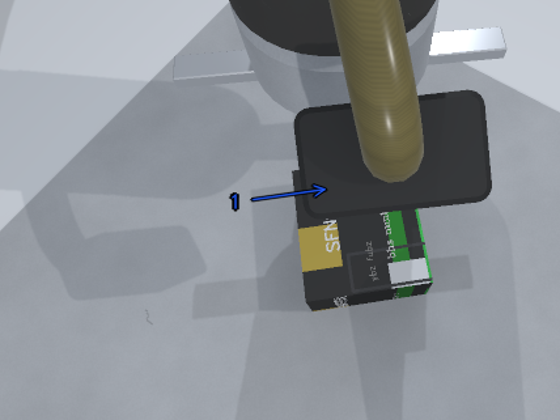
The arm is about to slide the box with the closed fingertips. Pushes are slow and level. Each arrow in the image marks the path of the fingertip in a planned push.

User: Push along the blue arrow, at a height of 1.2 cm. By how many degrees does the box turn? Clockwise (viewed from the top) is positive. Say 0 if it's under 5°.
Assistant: 18
